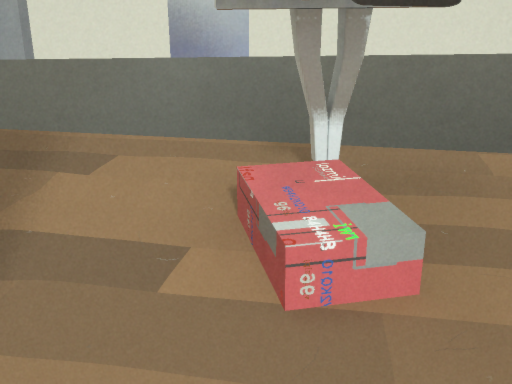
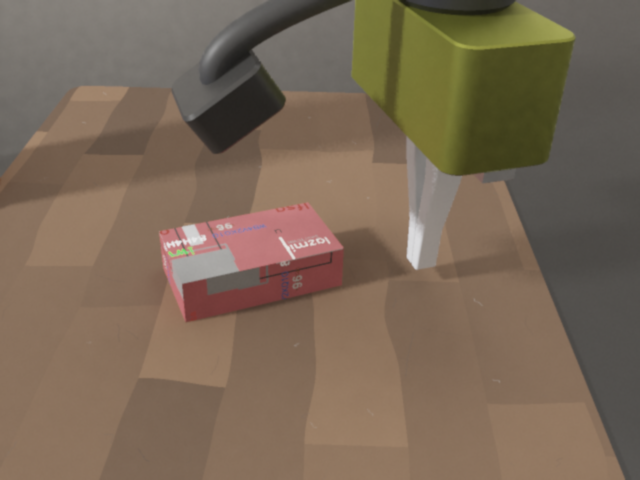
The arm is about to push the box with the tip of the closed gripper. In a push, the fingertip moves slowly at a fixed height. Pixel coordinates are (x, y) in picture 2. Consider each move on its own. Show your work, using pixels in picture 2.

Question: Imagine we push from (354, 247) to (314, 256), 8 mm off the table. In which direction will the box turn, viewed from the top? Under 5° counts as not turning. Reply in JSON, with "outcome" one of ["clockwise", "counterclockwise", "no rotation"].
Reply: Center of mass: (251, 258)
Looking along the push, its line passes 4 mm left of the center of mass.
That leaves almost no lever to turn it.
Answer: {"outcome": "no rotation"}

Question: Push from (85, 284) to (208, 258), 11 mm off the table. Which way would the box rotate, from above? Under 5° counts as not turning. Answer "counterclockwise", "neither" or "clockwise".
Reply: Center of mass: (251, 258)
Looking along the push, its line passes 11 mm left of the center of mass.
Pushing on the left turns it clockwise.
Answer: clockwise

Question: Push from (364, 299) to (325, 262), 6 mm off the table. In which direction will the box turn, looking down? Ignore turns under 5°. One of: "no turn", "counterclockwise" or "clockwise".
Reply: Center of mass: (251, 258)
Looking along the push, its line passes 38 mm right of the center of mass.
Pushing on the right turns it counterclockwise.
Answer: counterclockwise

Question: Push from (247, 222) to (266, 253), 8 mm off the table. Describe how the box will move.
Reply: Center of mass: (251, 258)
Looking along the push, its line passes 11 mm left of the center of mass.
Pushing on the left turns it clockwise.
Answer: It slides, and turns clockwise by about 15° (seen from above).

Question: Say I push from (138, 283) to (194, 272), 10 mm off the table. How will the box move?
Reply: Center of mass: (251, 258)
The line of the push goes through the center of mass.
That leaves almost no lever to turn it.
Answer: It slides along with almost no turn.

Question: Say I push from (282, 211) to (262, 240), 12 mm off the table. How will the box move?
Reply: Center of mass: (251, 258)
The line of the push goes through the center of mass.
The fingertip meets that side 39° from head-on, so it slides along it, and the force ends up left of the center of mass.
That turns it clockwise.
Answer: It slides, and turns clockwise by about 5° (seen from above).
